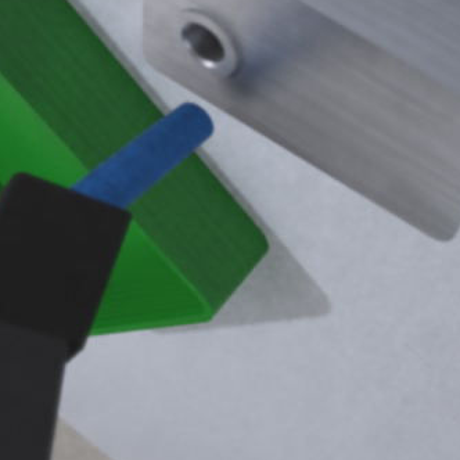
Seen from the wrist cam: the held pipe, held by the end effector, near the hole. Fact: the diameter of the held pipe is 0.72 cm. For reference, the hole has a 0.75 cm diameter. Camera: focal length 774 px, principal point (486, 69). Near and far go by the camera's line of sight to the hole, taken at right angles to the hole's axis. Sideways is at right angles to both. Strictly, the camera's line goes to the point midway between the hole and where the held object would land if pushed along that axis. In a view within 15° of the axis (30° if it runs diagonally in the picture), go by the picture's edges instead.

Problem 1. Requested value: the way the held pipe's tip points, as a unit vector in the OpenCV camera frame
[0.33, -0.45, 0.83]
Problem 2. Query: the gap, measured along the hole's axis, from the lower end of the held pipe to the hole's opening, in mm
4.8
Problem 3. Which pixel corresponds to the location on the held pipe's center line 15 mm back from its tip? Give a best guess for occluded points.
(131, 171)
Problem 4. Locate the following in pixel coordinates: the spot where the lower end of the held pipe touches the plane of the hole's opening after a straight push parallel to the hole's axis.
(214, 104)
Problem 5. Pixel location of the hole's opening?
(203, 45)
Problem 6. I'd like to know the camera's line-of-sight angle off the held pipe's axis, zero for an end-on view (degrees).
51
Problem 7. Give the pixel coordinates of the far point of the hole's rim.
(193, 54)
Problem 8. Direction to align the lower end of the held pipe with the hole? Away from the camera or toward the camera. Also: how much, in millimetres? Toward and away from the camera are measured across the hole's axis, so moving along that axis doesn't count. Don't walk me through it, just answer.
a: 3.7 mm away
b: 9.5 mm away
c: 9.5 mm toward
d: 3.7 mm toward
c
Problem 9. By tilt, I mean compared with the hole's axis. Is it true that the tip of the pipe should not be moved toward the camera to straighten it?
No
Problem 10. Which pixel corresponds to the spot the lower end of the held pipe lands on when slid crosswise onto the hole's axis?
(183, 61)
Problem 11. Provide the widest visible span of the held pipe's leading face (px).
44
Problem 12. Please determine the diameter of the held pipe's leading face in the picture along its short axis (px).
28
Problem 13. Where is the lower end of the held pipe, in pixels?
(195, 120)
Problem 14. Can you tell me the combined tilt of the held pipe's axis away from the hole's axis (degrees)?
8
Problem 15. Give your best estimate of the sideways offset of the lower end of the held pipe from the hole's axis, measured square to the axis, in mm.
12.7
